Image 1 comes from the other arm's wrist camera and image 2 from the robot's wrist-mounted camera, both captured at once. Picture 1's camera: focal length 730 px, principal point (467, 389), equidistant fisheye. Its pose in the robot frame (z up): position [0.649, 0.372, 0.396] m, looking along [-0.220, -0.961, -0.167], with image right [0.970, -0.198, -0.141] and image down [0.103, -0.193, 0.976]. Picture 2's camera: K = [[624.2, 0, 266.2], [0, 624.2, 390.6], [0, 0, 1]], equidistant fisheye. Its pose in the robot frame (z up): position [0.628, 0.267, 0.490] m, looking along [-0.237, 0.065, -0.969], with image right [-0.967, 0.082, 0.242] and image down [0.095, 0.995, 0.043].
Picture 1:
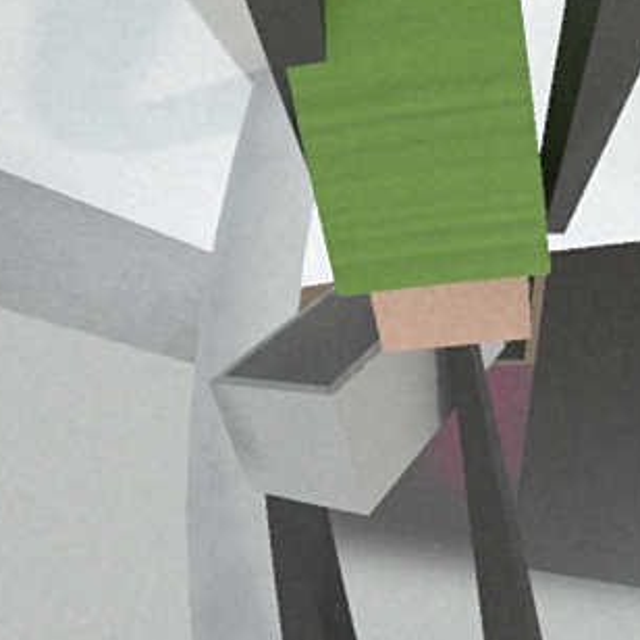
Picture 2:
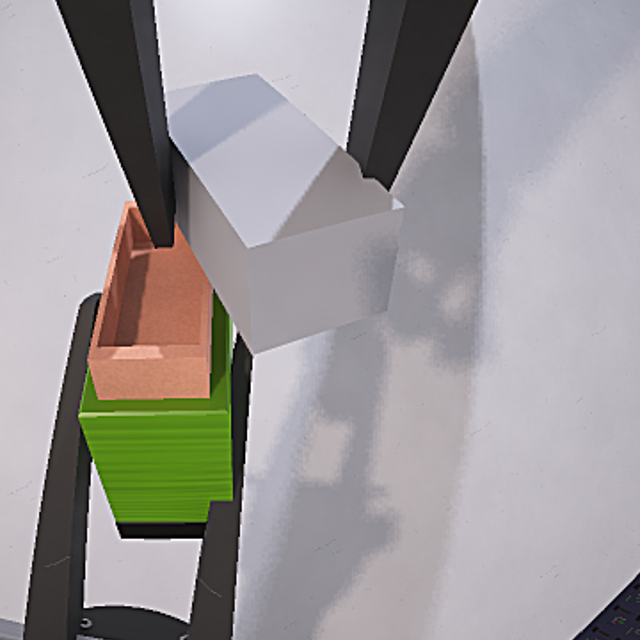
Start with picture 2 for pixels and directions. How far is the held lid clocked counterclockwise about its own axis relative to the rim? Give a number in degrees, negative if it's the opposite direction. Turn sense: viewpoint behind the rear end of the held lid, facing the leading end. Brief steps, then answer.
Across its leading end, its midline runs from (194, 256) to (313, 223)
Matched to the rim, that would run from (191, 241) to (320, 236)
So it's rolled about 22° counterclockwise
Final answer: 22
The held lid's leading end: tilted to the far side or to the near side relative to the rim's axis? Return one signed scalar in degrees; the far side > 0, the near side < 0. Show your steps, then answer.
If it were straight, the held lid would be seen about 55° from end-on
It's seen about 52° from end-on
Its rear end leans 55 - 52 = 3° to the near side, so its leading end points to the far side
Final answer: 3
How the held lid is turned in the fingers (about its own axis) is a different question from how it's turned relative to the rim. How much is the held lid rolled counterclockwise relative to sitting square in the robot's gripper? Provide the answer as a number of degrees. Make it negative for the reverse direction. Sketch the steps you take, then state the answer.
Across its leading end, its midline runs from (194, 256) to (313, 223)
Square in the fingers, that would run from (191, 241) to (320, 237)
So it's rolled about 22° counterclockwise
Final answer: 22
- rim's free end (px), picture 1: (466, 270)
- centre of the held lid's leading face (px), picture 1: (362, 306)
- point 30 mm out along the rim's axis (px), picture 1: (486, 402)
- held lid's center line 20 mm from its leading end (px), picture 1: (383, 392)
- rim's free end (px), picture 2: (158, 265)
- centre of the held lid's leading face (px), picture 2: (256, 238)
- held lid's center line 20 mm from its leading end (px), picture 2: (253, 160)
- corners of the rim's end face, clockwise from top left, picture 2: (125, 200), (213, 197), (206, 357), (87, 360)
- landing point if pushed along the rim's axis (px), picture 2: (255, 259)
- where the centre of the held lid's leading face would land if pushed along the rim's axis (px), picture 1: (356, 280)
